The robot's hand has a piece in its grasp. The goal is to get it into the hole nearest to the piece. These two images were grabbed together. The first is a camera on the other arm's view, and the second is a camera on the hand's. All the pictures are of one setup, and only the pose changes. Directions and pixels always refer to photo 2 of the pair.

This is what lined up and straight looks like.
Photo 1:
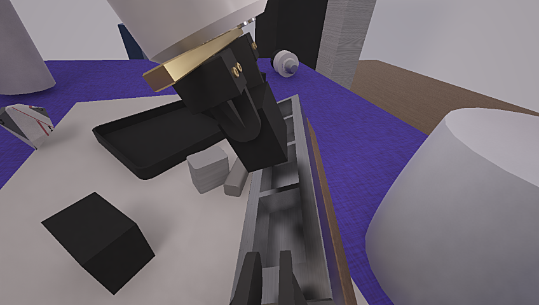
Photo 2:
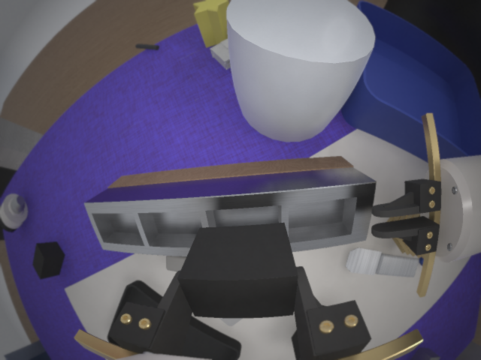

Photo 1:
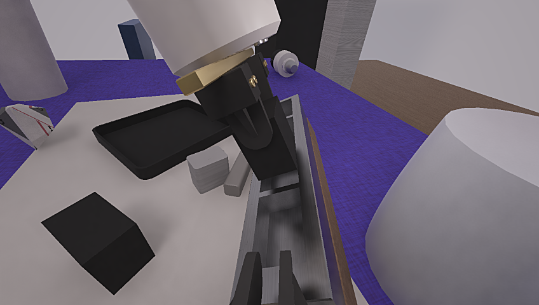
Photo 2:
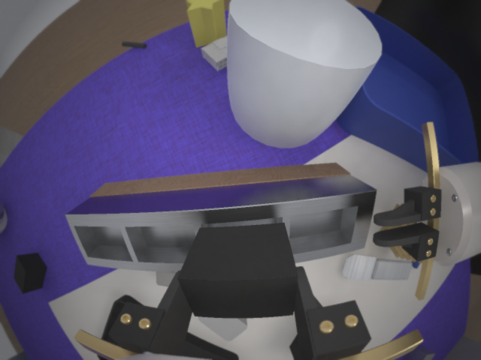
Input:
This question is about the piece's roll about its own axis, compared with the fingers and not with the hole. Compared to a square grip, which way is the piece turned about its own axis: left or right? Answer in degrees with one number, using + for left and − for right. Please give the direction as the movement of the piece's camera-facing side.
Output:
0
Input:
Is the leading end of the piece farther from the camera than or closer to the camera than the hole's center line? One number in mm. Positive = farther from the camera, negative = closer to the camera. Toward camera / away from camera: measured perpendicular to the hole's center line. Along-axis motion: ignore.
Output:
-3
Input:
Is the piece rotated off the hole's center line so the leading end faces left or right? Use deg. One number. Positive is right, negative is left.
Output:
5
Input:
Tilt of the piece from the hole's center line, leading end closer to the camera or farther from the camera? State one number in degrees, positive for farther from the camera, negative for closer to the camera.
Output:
-1
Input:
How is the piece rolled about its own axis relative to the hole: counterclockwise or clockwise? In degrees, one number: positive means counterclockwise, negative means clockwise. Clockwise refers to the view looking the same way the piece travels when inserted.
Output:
1
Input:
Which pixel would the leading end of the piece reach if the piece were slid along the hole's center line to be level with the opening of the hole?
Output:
(243, 238)
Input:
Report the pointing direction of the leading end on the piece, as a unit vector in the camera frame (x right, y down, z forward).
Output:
[0.06, -0.32, 0.95]

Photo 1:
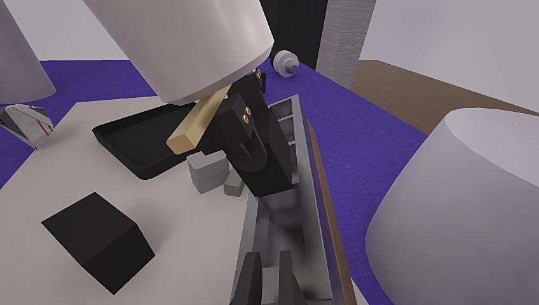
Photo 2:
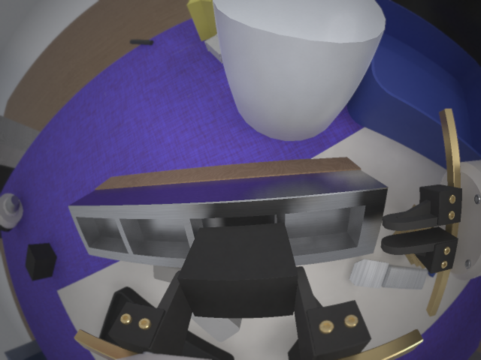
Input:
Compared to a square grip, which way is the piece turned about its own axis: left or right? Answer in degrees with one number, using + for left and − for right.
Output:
0
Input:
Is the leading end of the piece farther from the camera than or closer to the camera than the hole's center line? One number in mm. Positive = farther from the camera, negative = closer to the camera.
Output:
3
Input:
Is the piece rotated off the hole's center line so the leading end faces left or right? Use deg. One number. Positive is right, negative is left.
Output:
-1
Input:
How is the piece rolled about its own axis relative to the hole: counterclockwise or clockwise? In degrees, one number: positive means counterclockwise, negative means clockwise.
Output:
0
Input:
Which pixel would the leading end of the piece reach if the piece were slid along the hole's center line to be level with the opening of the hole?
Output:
(243, 244)
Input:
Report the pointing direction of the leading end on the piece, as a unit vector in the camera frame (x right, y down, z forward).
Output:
[0.06, -0.32, 0.95]

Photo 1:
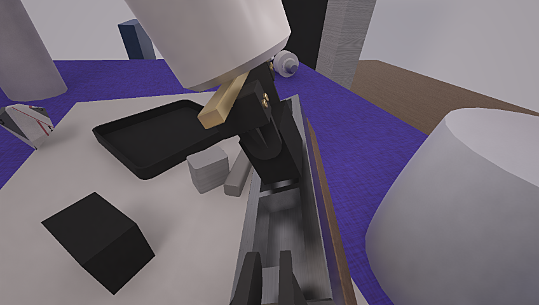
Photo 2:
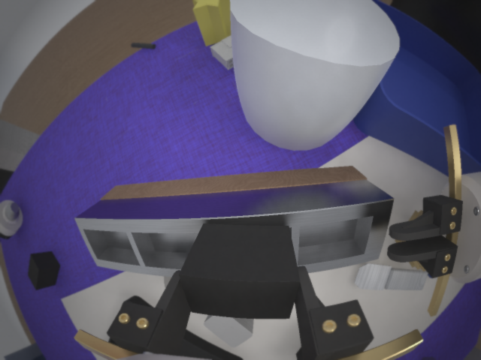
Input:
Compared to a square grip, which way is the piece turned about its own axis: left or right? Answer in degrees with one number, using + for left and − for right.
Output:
-5
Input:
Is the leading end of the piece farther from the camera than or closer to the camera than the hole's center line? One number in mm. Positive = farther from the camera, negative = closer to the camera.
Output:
-5
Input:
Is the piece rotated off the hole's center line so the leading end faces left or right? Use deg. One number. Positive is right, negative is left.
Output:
2
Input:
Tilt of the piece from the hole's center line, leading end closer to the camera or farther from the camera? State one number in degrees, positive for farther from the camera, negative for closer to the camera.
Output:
-1
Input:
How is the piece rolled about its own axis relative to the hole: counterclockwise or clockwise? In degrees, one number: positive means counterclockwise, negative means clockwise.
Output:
-5
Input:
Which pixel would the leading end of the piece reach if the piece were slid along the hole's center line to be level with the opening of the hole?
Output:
(245, 244)
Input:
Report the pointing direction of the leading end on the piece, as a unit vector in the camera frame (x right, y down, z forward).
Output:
[0.10, -0.33, 0.94]

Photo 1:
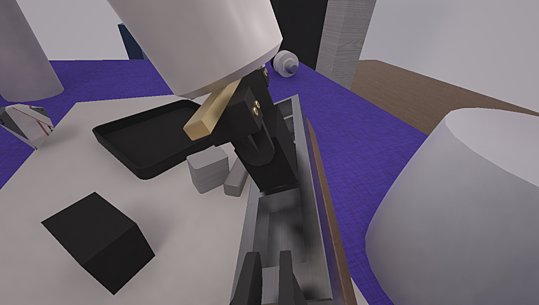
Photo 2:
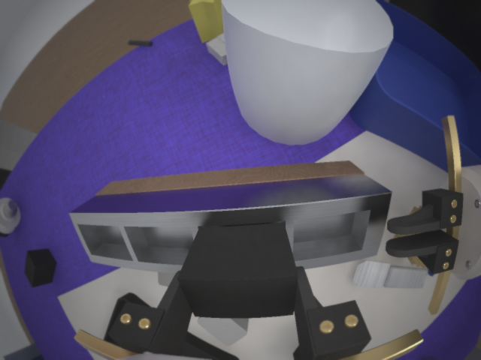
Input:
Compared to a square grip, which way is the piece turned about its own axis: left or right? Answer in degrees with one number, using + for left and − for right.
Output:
0
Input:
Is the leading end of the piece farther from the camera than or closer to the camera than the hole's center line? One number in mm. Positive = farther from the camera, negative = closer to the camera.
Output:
0
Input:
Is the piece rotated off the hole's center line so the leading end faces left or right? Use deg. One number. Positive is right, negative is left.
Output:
0
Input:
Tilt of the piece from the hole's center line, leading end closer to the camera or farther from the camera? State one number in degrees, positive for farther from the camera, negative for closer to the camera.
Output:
0
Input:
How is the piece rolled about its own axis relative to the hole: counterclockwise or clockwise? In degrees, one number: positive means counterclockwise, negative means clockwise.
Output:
0
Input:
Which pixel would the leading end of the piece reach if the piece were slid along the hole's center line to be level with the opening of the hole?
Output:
(243, 246)
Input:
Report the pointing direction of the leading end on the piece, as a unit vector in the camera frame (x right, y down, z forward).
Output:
[0.06, -0.32, 0.95]

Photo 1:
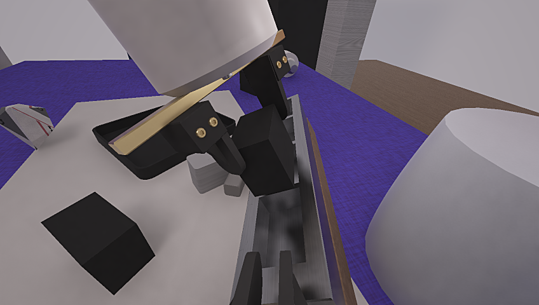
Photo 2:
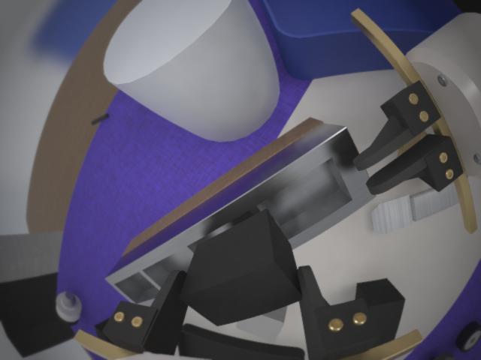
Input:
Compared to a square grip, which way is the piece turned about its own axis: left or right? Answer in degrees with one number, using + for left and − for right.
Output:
28
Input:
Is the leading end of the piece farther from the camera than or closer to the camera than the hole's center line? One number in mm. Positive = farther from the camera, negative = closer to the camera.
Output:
-6
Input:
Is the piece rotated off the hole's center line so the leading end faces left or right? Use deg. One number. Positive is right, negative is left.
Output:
-1
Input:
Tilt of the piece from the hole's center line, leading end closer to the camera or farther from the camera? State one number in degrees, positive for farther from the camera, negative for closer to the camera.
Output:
-1
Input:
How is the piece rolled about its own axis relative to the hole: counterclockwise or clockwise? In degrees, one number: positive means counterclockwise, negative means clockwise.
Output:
-2
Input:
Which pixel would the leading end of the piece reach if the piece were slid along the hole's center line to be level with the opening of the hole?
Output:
(243, 240)
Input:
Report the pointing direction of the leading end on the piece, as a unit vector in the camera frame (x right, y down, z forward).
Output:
[0.05, -0.33, 0.94]
